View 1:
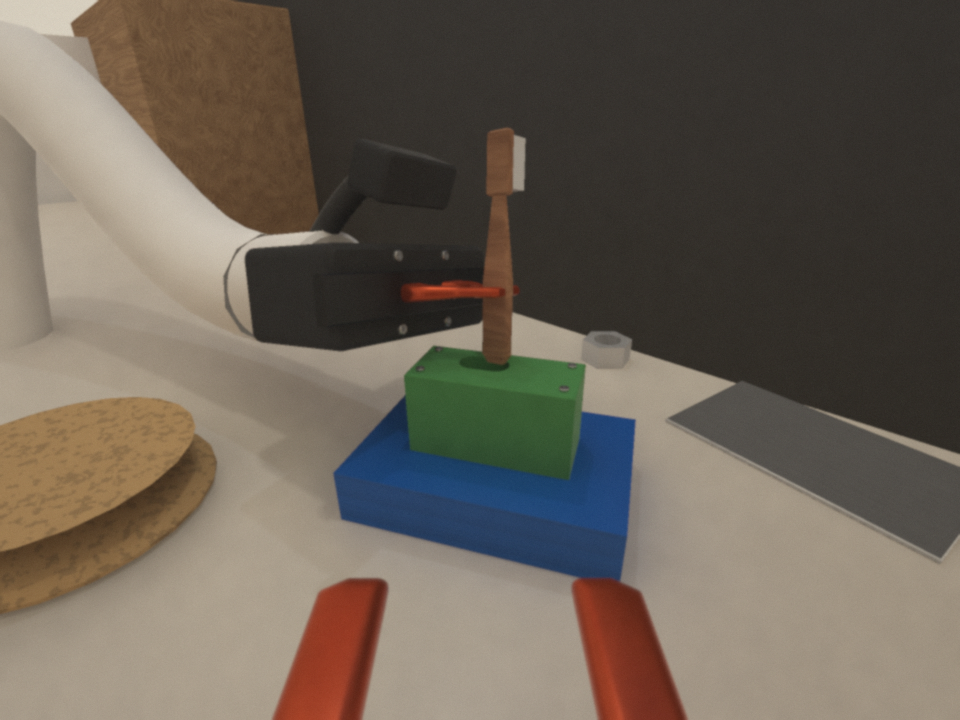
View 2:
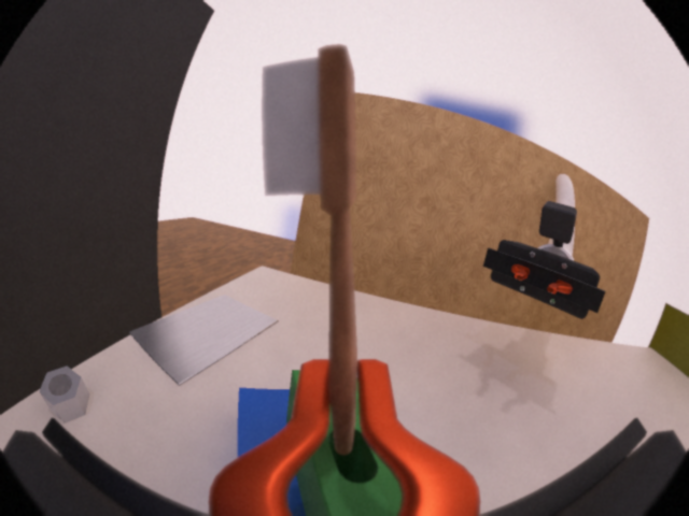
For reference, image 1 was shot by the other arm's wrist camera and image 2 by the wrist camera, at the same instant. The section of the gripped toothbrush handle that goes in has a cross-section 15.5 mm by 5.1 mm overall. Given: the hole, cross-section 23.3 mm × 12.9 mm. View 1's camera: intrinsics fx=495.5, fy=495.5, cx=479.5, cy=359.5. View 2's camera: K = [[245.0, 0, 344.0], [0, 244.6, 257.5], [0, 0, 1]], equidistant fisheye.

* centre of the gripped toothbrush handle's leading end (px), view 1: (496,362)
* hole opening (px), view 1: (484,363)
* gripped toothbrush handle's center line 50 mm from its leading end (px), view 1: (498,249)
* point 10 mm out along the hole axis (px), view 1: (483,343)
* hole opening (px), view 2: (352,453)
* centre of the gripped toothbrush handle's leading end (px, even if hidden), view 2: (345,439)
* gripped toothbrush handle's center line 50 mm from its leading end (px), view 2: (343,321)
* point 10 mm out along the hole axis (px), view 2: (360,437)
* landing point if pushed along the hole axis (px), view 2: (345,440)
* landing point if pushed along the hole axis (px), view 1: (496,364)
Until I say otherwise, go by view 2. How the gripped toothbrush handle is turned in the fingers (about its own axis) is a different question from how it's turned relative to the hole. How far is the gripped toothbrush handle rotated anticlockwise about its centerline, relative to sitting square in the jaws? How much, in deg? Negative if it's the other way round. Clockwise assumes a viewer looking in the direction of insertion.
-8
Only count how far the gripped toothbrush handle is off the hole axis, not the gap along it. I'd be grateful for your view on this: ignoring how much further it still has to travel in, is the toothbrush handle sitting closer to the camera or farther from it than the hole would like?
farther
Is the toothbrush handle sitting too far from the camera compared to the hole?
Yes
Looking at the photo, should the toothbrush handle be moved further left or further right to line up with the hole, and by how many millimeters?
Further right, 3.9 mm
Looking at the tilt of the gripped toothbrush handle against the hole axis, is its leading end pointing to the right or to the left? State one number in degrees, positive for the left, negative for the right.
-9
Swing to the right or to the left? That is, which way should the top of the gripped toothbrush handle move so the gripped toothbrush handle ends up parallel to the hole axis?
right
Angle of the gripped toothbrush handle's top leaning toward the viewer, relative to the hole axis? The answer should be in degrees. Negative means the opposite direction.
11
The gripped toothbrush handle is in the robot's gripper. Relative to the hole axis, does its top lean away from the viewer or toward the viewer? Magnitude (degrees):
toward, 11 deg
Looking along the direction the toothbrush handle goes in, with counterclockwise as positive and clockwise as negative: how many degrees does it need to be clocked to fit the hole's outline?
24°
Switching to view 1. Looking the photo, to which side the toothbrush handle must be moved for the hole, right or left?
Left
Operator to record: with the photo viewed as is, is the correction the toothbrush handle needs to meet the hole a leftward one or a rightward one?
Leftward
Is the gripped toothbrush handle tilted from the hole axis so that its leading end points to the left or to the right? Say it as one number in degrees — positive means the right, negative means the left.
-1
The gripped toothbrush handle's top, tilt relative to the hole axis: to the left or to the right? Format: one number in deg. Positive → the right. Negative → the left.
1
